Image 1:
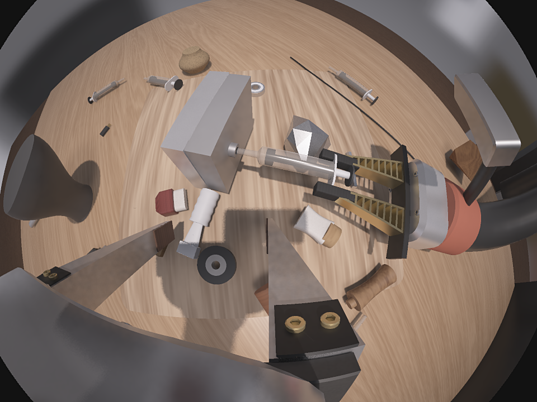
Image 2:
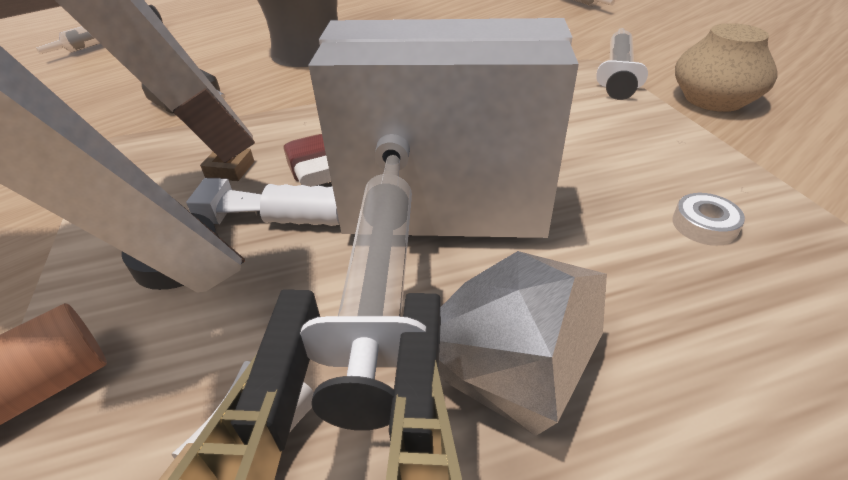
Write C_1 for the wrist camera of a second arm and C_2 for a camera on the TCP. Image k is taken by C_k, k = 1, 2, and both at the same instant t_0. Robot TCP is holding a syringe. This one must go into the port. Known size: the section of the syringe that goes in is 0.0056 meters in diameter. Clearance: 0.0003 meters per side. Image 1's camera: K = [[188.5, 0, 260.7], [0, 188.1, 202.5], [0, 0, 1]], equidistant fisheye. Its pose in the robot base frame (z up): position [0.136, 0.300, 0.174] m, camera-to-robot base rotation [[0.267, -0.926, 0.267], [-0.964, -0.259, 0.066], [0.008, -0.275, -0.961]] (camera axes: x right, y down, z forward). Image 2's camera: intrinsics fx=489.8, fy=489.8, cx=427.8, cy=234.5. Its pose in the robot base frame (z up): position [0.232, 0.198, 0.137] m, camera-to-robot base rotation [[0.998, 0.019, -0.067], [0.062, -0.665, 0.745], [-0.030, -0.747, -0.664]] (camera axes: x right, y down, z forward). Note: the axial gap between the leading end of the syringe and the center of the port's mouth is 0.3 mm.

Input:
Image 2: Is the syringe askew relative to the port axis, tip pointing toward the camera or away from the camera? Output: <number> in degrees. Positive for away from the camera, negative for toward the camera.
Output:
2.0

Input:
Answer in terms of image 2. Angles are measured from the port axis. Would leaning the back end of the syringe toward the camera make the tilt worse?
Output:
Yes

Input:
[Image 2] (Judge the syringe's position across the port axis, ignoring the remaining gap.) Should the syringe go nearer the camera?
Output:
Yes

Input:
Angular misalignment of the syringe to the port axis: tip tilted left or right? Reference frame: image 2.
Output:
left
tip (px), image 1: (237, 151)
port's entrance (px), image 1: (236, 150)
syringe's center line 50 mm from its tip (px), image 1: (300, 163)
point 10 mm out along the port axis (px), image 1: (249, 153)
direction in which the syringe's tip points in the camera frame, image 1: [-0.97, -0.22, 0.08]
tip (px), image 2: (393, 160)
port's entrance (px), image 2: (391, 157)
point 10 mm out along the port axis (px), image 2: (387, 174)
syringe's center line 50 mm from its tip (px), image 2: (378, 261)
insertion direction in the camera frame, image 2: [0.06, -0.66, 0.74]
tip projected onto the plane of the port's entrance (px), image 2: (393, 160)
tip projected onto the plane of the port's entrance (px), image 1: (237, 150)

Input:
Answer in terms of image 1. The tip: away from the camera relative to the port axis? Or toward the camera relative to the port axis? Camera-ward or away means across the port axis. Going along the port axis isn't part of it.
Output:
away

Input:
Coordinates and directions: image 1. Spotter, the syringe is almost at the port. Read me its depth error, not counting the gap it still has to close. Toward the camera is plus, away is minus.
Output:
-1 mm

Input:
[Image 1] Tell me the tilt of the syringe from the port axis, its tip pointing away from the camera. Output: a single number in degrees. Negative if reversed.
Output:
0.2
